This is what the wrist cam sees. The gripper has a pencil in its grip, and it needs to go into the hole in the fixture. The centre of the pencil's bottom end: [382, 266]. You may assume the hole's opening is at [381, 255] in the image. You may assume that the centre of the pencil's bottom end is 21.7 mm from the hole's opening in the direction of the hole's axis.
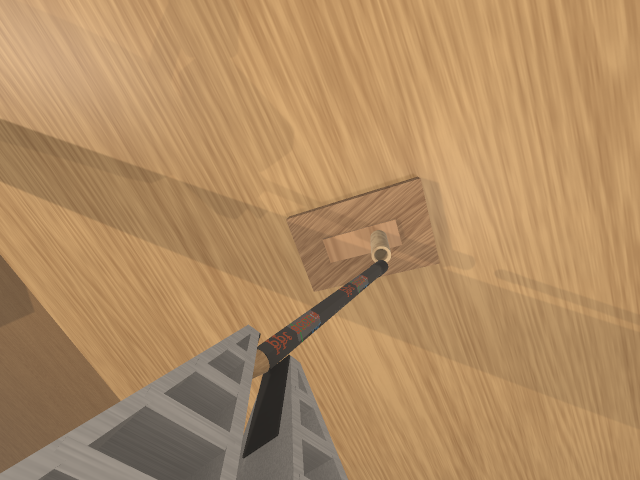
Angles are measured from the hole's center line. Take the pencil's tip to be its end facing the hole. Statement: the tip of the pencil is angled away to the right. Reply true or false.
true
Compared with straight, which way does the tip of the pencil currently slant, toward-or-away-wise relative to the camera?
Away from the camera
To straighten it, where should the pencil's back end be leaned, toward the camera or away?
It should be leaned away from the camera.
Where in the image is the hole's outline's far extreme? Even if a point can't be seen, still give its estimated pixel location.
[382, 261]
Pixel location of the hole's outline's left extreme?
[374, 256]
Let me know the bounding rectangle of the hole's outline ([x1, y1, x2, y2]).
[374, 249, 387, 261]
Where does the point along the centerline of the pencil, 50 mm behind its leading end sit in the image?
[354, 287]
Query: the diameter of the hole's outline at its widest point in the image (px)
13 px
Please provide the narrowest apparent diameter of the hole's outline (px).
12 px
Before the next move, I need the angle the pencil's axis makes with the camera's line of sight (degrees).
23.9°
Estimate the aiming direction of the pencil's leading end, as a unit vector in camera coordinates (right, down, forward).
[0.52, -0.17, 0.84]
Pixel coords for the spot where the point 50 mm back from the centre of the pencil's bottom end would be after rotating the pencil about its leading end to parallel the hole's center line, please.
[387, 304]
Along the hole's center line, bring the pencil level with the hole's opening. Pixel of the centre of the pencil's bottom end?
[380, 254]
